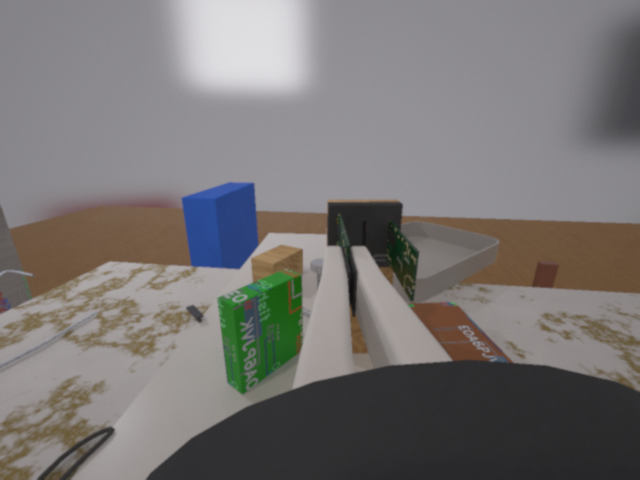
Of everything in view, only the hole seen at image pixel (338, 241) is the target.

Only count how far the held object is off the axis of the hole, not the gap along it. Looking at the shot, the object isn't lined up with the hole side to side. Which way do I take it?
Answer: Left
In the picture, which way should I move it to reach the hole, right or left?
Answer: left
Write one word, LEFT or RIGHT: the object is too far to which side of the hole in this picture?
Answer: RIGHT
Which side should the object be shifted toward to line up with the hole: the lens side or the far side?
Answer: the far side
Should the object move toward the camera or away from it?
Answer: away
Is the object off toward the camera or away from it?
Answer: toward
